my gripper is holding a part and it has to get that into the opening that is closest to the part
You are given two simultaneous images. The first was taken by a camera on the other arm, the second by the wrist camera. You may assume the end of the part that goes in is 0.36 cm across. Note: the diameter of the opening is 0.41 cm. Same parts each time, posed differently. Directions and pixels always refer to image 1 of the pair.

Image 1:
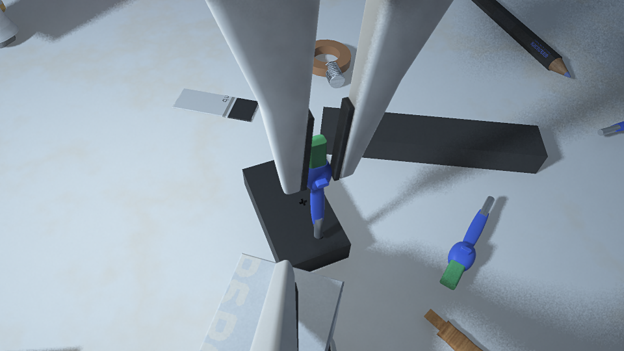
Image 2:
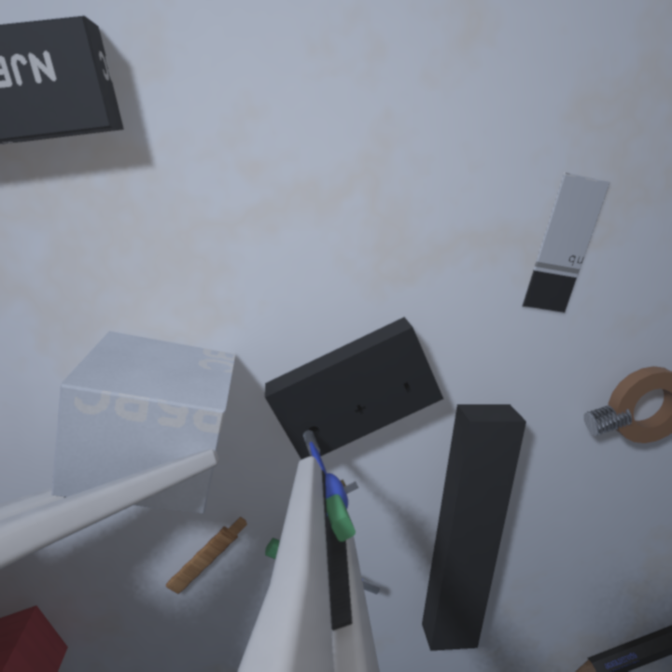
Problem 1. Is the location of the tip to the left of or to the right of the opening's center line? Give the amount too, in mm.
Left, 0.4 mm
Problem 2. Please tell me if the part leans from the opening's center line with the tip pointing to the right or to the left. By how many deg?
Right, 4°
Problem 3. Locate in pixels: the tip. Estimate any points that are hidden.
(318, 235)
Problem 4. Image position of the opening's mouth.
(319, 234)

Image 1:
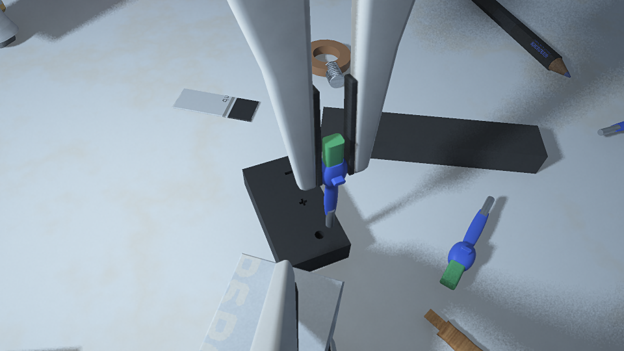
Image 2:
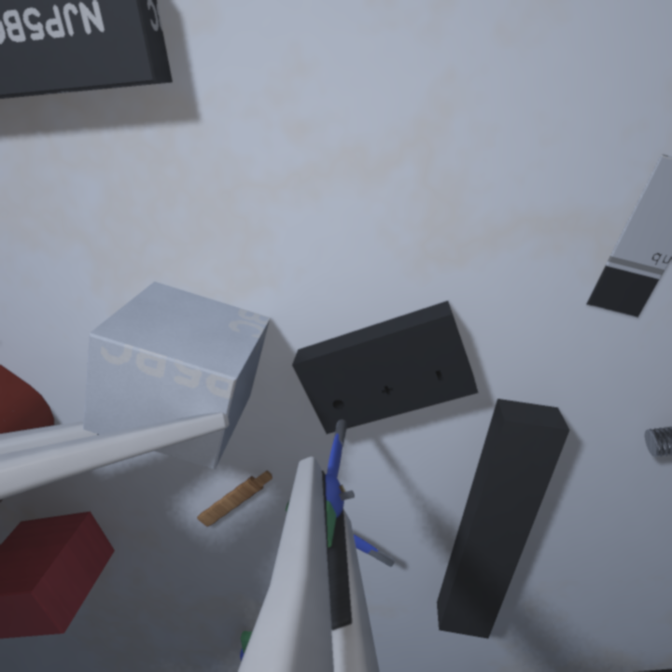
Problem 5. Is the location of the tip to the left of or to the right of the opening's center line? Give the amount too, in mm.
Right, 3.9 mm
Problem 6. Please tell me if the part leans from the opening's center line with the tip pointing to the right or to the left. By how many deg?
Right, 2°
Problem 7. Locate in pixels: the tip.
(329, 224)
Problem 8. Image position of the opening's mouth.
(319, 234)

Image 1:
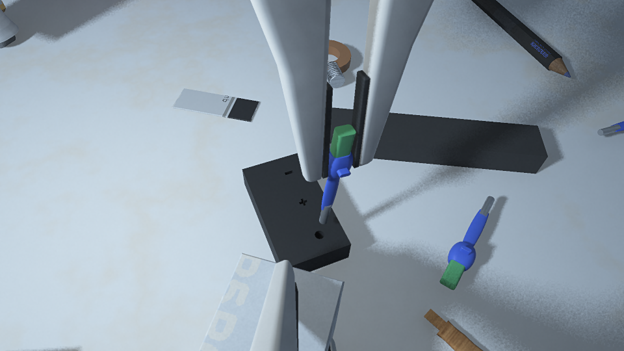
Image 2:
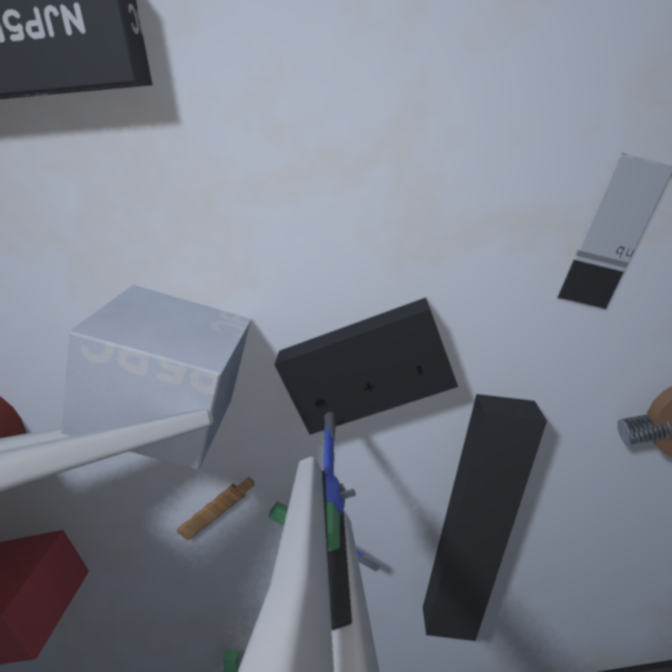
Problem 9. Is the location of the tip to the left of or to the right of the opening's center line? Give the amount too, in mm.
Right, 1.1 mm
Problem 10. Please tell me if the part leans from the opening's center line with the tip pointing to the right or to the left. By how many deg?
Left, 5°
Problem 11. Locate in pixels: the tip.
(323, 220)
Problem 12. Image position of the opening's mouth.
(319, 234)

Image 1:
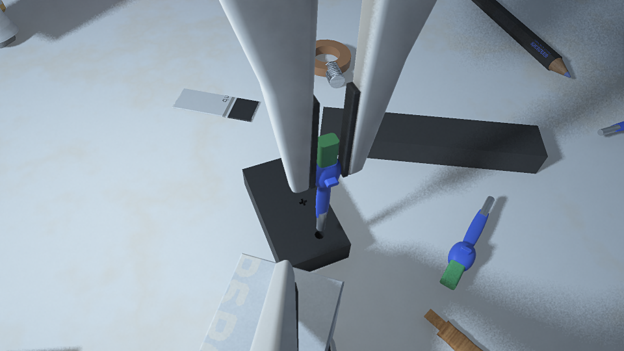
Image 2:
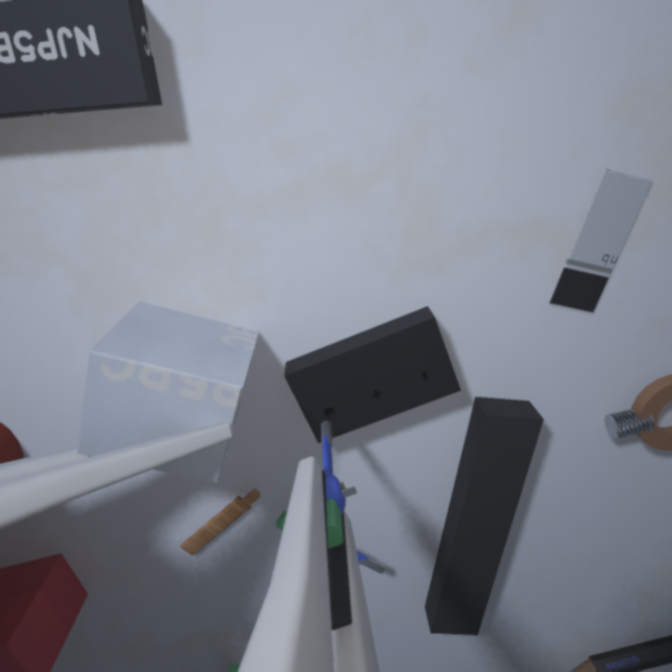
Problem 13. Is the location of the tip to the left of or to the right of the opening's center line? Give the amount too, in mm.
Right, 0.3 mm
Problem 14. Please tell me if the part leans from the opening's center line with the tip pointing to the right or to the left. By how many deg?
0°
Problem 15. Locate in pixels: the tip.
(320, 227)
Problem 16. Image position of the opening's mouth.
(319, 234)

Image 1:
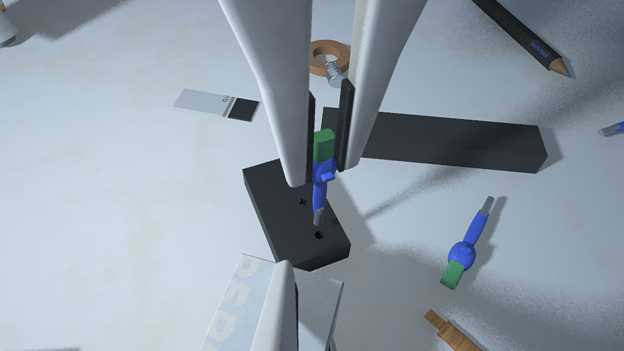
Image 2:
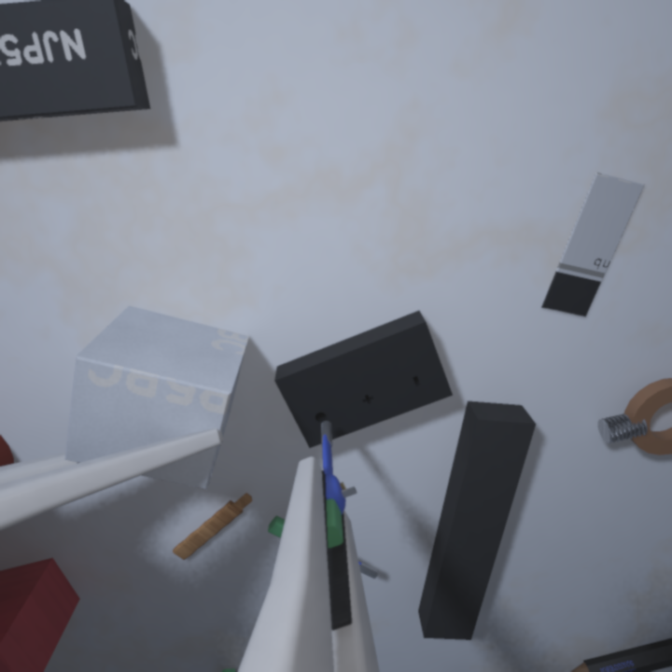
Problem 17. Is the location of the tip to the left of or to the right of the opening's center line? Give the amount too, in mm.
Left, 1.1 mm
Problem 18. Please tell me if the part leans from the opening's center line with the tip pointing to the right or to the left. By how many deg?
0°
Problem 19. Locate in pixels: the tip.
(317, 222)
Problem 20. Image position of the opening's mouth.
(319, 234)
